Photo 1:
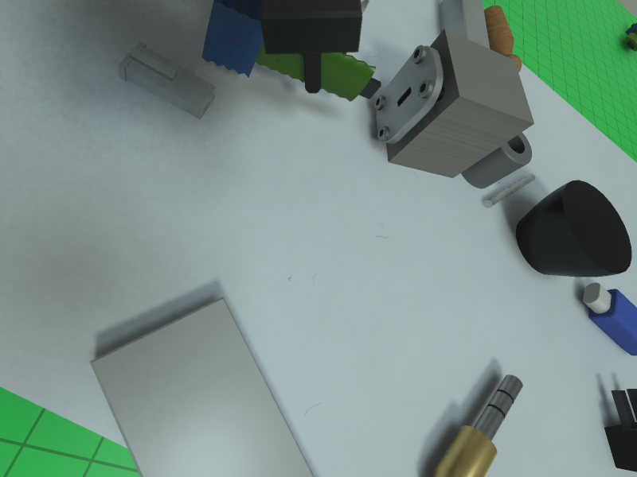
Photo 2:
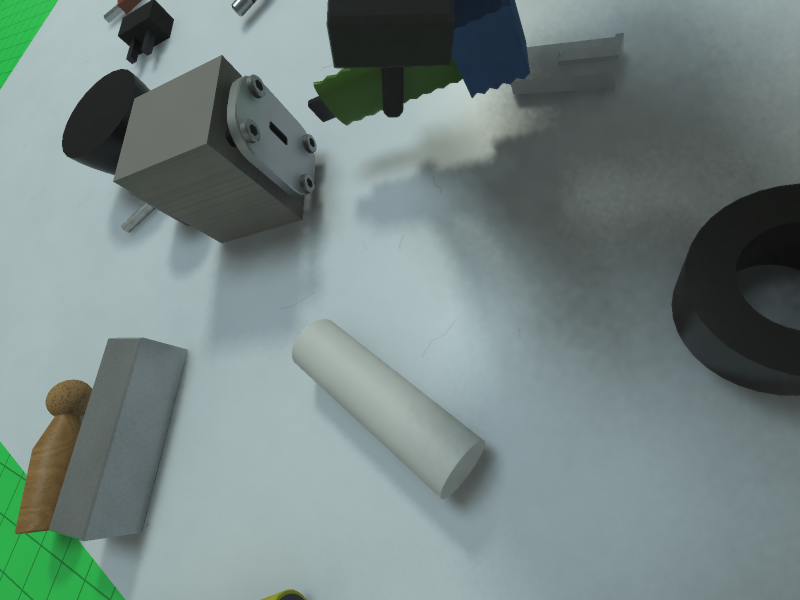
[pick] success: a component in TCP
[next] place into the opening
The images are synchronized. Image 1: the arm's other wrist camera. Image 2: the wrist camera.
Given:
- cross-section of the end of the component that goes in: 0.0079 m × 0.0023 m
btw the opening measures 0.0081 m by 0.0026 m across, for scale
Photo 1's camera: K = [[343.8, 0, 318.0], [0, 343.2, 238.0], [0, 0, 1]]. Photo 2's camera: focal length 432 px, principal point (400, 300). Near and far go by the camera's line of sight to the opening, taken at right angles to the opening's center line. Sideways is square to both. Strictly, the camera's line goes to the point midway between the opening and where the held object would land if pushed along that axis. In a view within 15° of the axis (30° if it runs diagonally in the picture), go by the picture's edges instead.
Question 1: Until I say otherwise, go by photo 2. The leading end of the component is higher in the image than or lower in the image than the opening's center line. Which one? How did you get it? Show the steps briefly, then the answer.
Tip at (315, 111), opening at (278, 133)
Gap along the axis ≈ 14.2 mm
Pushed straight in, it lands at (278, 126)
Its miss has a component of 6.6 px up in the image
Scale that way ≈ 3.49 px/mm
Offset = 6.6 / 3.49 = 1.9 mm
So: higher
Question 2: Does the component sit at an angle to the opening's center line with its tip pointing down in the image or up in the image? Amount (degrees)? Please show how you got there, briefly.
Tip at (315, 111)
50 mm back along its center line: (473, 44)
If it were straight, that would be at (476, 48)
The difference has a component of 4.7 px up in the image
At about 4.35 px/mm, that's 4.7 / 4.35 = 1.1 mm
Its back end leans asin(1.1 / 50) = 1° that way, so its tip points down in the image
So: down, 1 degree
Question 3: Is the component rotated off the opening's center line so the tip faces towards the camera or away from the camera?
away
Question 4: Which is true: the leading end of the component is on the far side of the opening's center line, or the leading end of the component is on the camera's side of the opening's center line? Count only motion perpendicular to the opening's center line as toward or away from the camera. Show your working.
Photo 2: tip at (315, 111), opening at (278, 133)
Photo 1: tip at (375, 90), opening at (404, 97)
Let g be the gap along the axis, d the offset away from photo 2's camera, and s the offset downward in photo 2
s ≈ -1.9 mm
In photo 2 it looks 13.0 mm out along the axis: 0.86 g + 0.51 d = 13.0
In photo 1 it looks 1.2 mm across the axis (down is positive): 0.98 d + 0.18 s = 1.2
Solving: g = 14.2 mm, d = 1.6 mm
So: far side
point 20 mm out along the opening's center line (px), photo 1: (360, 82)
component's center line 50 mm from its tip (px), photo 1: (246, 34)
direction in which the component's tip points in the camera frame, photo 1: [0.89, 0.18, 0.42]
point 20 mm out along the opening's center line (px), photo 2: (332, 112)
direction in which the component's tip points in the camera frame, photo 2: [-0.89, 0.15, 0.44]
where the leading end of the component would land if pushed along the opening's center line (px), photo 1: (405, 100)
